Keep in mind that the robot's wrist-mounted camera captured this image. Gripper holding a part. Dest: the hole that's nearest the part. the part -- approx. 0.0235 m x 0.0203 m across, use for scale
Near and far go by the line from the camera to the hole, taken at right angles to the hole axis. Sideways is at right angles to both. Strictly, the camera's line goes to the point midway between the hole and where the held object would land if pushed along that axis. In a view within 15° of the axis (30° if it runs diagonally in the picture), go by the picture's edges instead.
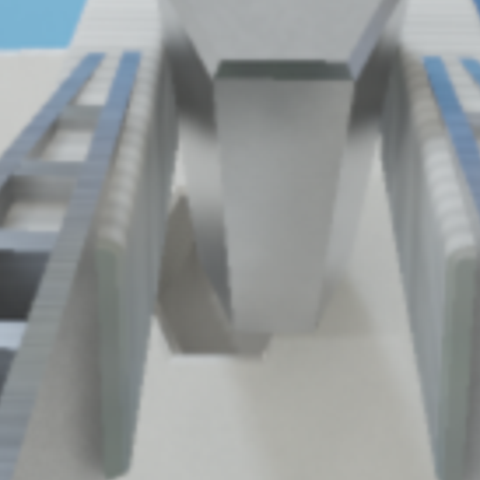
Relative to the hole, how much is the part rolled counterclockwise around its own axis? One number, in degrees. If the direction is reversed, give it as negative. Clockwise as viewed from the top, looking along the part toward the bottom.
0
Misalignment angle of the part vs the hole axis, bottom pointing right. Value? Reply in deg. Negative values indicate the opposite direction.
-6
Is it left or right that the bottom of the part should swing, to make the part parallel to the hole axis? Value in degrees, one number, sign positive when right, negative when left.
6
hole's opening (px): (218, 268)
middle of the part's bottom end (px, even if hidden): (274, 260)
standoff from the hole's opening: 0.3 cm
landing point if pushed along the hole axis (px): (276, 265)
